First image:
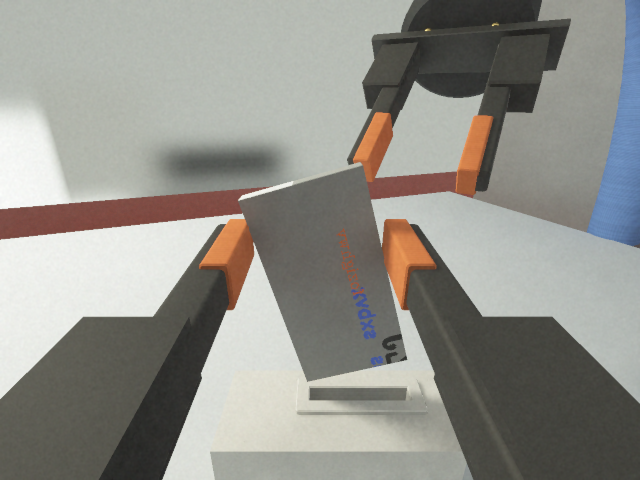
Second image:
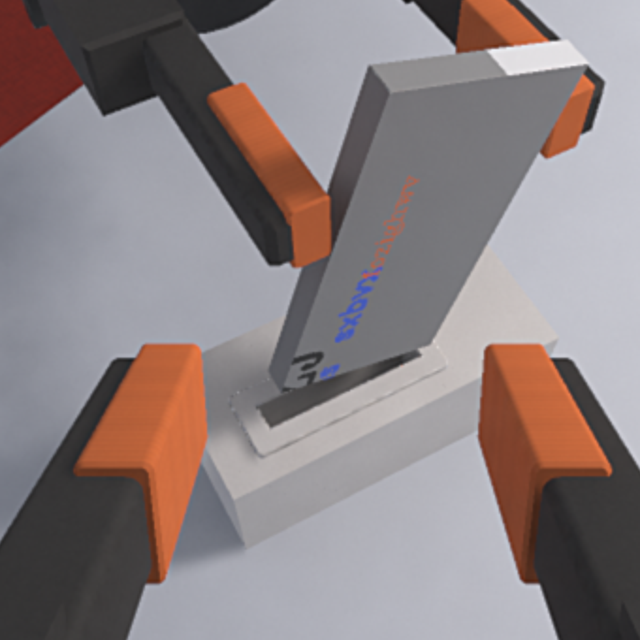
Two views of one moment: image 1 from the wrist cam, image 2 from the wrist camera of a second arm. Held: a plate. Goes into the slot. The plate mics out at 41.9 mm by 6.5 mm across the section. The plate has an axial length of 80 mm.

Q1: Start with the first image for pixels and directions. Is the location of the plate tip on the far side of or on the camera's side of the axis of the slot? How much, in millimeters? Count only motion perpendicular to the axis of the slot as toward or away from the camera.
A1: 1.8 mm to the far side

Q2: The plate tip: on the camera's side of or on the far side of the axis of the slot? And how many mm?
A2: 1.8 mm to the far side

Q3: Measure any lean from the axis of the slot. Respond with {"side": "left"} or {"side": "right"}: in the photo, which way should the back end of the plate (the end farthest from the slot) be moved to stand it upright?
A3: {"side": "right"}

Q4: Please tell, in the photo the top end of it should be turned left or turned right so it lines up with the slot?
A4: right

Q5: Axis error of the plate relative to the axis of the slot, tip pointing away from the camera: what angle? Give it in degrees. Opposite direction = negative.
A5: 3

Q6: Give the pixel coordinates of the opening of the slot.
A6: (359, 393)

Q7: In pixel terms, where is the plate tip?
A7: (355, 365)

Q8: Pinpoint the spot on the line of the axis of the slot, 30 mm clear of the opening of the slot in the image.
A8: (363, 334)

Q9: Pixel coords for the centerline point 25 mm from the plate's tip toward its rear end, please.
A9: (341, 317)

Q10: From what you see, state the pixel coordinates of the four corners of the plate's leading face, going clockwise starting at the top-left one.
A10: (307, 370), (403, 349), (407, 360), (307, 382)

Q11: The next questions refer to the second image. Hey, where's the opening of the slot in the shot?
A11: (339, 380)

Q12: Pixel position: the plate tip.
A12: (352, 357)

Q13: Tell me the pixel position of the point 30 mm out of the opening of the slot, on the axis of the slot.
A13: (342, 314)

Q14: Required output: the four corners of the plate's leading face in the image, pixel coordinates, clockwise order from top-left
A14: (267, 371), (416, 325), (430, 345), (280, 393)

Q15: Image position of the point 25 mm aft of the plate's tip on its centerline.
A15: (384, 288)

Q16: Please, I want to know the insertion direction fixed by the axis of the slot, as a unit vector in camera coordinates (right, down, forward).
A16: [-0.02, 0.45, 0.89]

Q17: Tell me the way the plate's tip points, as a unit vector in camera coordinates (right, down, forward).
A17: [-0.26, 0.55, 0.80]

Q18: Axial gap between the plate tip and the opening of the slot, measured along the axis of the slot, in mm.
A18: 12.8 mm

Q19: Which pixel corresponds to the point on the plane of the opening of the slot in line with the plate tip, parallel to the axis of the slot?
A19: (350, 383)

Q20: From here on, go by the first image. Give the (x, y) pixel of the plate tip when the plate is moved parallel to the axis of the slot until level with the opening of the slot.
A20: (354, 389)

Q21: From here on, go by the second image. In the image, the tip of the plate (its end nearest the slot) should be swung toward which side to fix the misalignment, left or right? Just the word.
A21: right

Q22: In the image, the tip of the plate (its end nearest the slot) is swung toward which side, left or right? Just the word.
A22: left

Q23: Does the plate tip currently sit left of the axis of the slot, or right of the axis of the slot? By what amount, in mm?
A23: 2.7 mm right

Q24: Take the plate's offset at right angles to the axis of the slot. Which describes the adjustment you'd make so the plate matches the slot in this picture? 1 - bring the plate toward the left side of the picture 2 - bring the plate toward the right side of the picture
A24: 1
